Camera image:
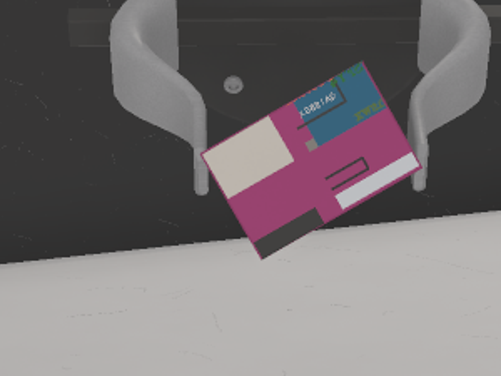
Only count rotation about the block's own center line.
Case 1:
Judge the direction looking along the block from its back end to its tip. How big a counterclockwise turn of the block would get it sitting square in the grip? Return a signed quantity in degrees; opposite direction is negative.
29

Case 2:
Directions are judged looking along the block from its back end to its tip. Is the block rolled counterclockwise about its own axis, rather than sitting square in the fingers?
no

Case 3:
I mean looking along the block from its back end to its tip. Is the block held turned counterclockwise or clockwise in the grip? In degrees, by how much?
29° clockwise

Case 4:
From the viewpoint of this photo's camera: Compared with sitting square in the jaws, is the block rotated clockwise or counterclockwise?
counterclockwise
